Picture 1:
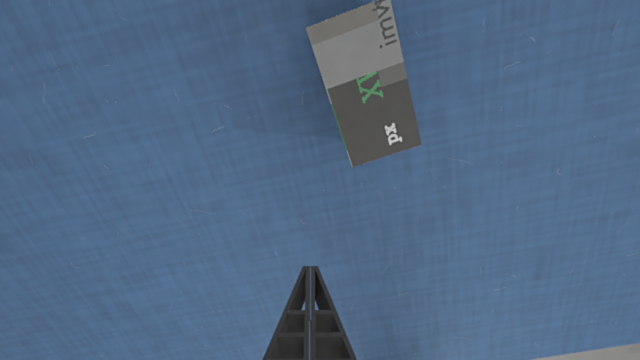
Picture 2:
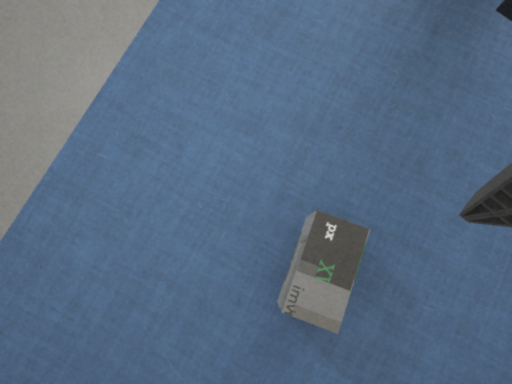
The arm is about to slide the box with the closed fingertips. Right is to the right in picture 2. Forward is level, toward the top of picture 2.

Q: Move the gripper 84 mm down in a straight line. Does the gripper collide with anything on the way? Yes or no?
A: No
